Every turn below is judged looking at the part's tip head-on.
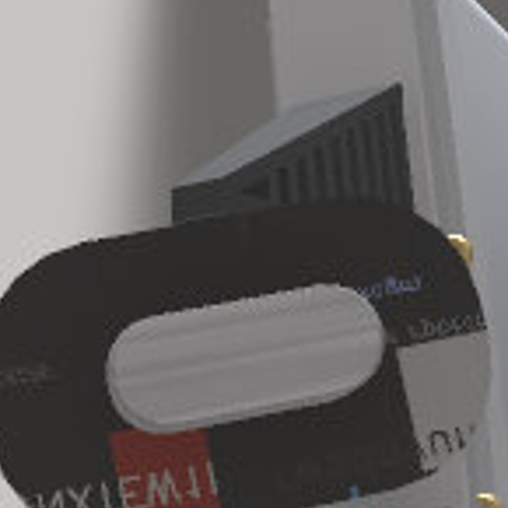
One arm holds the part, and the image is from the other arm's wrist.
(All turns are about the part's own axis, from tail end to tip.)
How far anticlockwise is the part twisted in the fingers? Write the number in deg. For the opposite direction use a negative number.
7
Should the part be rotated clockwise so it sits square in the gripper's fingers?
yes
